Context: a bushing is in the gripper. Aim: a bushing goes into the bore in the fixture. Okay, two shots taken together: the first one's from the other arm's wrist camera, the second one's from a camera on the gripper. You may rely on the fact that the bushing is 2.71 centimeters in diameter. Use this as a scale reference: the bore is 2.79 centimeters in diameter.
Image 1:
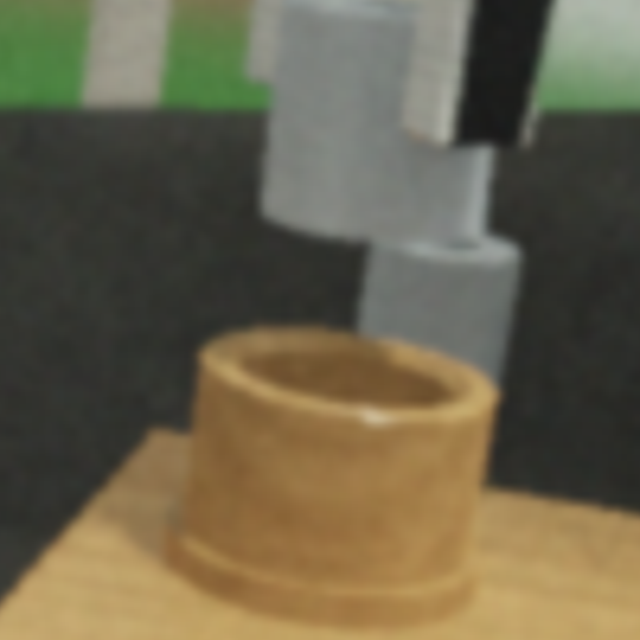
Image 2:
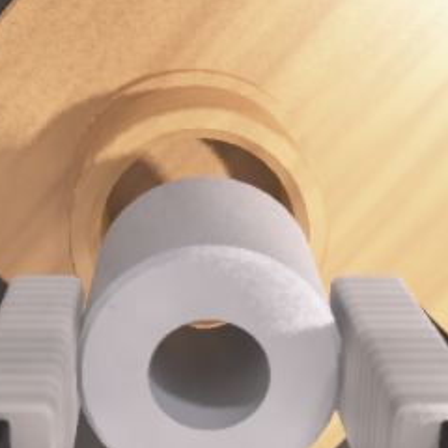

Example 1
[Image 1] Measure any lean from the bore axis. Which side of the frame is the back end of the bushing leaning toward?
Left
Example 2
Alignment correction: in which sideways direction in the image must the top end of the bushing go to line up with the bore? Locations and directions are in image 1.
Right
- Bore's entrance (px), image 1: [350, 369]
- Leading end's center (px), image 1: [372, 220]
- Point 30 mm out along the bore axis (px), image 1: [385, 133]
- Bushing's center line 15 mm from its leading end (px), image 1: [384, 98]
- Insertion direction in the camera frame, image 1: [-0.15, 0.96, 0.24]
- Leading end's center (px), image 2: [204, 282]
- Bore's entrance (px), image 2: [198, 238]
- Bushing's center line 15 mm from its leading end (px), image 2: [206, 331]
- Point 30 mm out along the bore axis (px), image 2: [208, 313]
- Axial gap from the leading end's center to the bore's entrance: 19.2 mm
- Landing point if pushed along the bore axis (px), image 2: [198, 237]
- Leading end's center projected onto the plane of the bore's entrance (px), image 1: [350, 369]
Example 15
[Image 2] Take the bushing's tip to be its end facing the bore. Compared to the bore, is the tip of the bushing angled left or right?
Right.
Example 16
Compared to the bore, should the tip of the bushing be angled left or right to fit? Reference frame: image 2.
Left.
